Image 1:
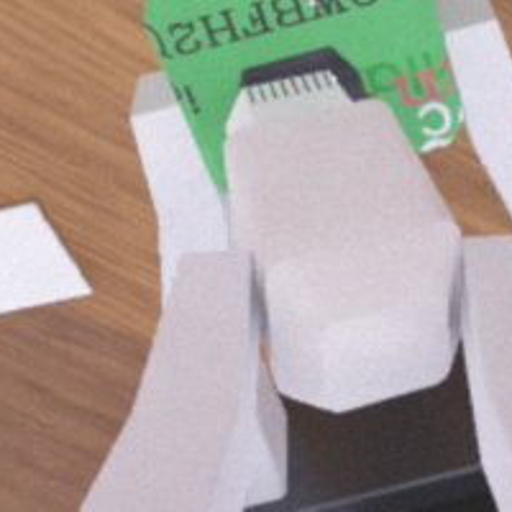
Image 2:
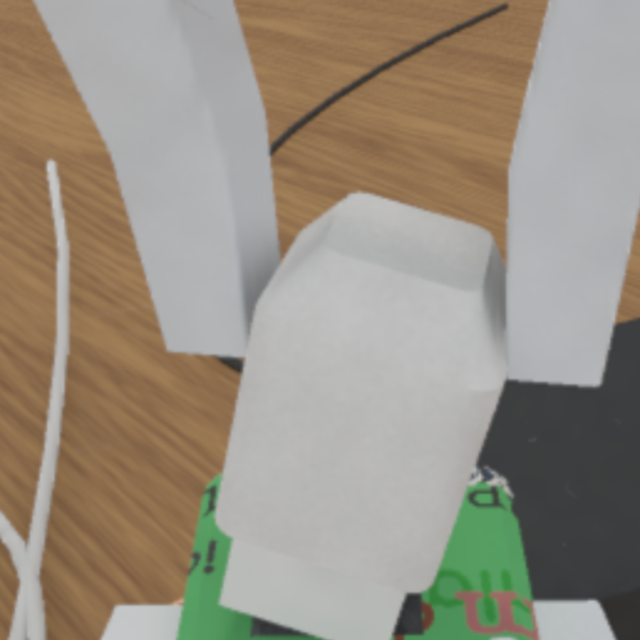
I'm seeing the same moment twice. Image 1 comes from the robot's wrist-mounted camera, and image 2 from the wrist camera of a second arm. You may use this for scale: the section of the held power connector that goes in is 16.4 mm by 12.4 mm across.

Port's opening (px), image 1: (300, 95)
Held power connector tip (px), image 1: (288, 118)
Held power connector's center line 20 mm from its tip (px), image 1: (330, 218)
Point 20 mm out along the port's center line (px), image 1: (307, 204)
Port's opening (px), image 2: (338, 583)
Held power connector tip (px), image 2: (316, 584)
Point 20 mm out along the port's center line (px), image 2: (335, 432)
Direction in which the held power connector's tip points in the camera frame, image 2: [-0.22, 0.85, 0.49]
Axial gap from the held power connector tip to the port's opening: 1.8 mm
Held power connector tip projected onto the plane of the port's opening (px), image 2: (317, 597)
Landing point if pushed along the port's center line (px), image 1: (288, 110)
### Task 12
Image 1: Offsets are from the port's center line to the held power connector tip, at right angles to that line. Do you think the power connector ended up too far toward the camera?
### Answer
No
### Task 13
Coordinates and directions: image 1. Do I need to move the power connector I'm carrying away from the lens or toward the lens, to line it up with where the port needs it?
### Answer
I need to move it toward the lens.
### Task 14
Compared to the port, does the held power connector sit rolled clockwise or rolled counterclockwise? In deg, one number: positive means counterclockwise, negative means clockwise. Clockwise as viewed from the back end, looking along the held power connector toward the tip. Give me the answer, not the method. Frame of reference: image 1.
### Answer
-13
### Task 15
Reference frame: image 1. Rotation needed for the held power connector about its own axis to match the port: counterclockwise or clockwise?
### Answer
Counterclockwise
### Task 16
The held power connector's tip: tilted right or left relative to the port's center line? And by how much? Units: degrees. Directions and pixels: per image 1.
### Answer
12° left
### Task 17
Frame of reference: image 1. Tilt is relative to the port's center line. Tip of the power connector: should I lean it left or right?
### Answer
Right.
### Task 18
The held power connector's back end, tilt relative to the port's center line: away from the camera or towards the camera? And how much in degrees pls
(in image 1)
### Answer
3° towards
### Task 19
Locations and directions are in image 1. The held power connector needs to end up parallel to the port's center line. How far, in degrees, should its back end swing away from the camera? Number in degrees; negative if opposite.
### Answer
3
